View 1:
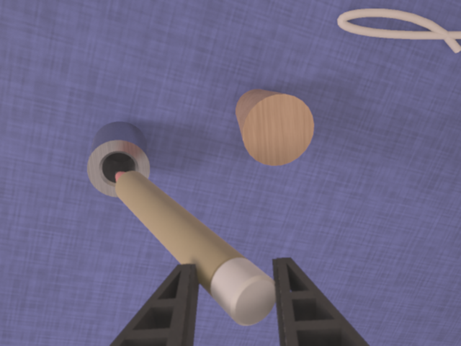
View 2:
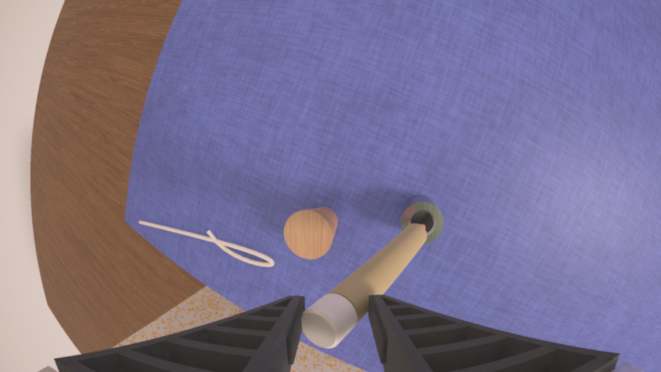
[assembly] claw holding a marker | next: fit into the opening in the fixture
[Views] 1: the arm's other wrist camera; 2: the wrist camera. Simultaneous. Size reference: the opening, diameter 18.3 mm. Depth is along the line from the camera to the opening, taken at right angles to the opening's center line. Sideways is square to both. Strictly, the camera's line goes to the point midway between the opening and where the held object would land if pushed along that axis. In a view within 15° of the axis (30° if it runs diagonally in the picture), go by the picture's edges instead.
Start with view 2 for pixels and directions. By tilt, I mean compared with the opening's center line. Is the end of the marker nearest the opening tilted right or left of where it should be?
right
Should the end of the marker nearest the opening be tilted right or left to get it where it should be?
left
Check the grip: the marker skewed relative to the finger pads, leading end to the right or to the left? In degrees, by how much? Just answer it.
right, 32 deg
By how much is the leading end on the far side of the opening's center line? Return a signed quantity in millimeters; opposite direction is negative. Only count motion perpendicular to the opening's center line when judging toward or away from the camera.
1
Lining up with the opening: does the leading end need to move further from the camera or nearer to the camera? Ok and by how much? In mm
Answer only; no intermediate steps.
nearer, 1 mm
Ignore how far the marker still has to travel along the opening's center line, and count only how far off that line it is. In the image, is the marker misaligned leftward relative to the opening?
No
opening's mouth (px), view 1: (118,169)
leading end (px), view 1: (116,172)
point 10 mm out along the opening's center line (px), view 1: (118,176)
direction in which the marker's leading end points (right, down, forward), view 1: [-0.50, -0.27, 0.83]
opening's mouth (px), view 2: (422,223)
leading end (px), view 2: (424,225)
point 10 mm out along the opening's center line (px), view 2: (423,226)
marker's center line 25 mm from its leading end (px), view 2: (415,234)
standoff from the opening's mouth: 5 mm
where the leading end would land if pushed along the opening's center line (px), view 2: (423,223)
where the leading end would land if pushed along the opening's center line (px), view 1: (116,169)
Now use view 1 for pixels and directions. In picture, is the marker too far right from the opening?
No
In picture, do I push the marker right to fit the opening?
Yes
